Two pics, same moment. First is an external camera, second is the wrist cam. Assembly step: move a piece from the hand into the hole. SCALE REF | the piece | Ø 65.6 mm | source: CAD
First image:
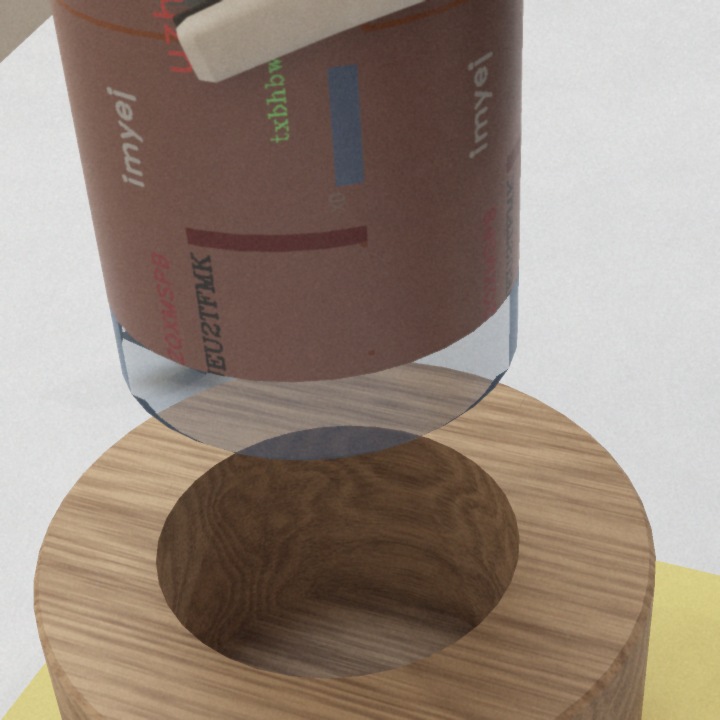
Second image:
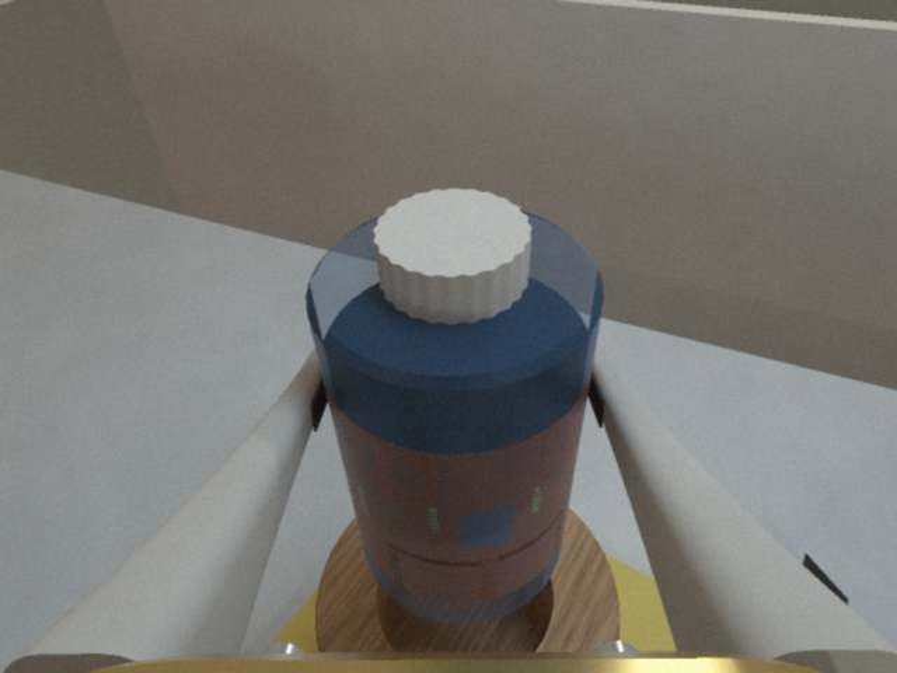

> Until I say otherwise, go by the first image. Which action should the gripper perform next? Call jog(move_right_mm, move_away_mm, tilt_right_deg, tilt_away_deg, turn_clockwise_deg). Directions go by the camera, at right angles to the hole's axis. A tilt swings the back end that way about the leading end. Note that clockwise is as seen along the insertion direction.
jog(0.1, 0.0, 0, 0, 0)
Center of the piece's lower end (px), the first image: (319, 341)
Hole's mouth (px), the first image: (337, 538)
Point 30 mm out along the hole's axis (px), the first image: (326, 410)
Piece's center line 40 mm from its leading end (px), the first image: (300, 121)
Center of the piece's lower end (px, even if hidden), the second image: (462, 527)
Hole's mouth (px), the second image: (464, 589)
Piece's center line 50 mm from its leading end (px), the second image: (459, 433)
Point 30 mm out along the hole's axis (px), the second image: (462, 550)
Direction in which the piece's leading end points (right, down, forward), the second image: [0.03, 0.73, 0.68]
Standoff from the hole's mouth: 44.4 mm
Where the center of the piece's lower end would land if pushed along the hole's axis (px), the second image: (464, 589)
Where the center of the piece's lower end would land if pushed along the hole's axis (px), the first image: (336, 538)
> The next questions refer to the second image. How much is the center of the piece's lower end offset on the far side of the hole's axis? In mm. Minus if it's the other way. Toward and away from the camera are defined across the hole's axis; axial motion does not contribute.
+0.1
